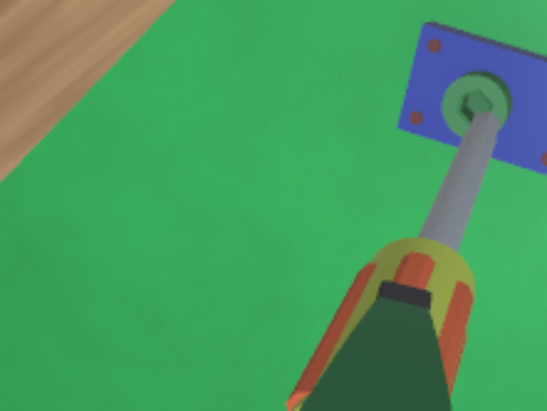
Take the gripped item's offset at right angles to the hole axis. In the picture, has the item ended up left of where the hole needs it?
No
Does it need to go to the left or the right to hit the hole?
left
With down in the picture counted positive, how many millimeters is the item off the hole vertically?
4.4 mm
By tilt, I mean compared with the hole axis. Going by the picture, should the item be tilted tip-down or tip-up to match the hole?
tip-down
